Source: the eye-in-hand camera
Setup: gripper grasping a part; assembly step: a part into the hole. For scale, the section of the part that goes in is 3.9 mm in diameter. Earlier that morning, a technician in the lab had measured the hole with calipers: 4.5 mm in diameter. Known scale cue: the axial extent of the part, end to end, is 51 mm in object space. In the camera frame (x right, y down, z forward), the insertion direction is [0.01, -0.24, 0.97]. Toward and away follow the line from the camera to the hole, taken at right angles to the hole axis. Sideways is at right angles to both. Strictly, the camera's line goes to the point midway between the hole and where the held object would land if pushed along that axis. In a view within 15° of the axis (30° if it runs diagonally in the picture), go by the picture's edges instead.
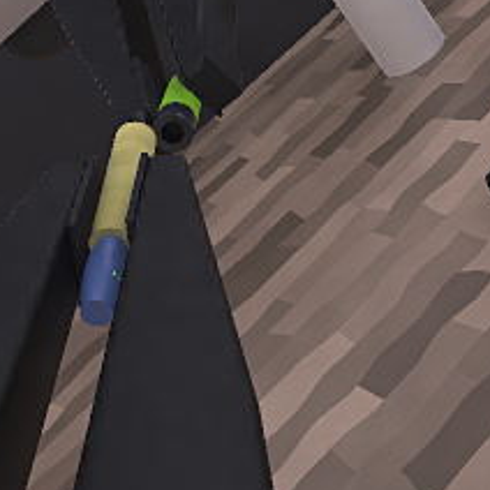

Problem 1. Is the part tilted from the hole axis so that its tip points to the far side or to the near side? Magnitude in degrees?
14° to the near side
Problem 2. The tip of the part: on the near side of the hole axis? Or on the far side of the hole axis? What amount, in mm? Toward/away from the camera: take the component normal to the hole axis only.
3.1 mm to the near side
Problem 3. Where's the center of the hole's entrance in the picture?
(172, 132)
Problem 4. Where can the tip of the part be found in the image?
(140, 119)
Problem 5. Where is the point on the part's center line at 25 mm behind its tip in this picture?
(121, 201)
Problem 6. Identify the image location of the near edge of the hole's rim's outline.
(176, 122)
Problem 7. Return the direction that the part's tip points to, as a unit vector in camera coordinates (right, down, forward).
[0.02, -0.48, 0.88]
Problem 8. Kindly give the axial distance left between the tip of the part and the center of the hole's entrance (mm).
8.6
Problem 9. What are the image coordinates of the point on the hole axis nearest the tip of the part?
(168, 147)
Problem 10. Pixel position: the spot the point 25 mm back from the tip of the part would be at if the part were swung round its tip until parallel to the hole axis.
(120, 164)
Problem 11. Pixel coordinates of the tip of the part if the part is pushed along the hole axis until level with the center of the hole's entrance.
(146, 106)
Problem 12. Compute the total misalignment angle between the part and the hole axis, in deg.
15
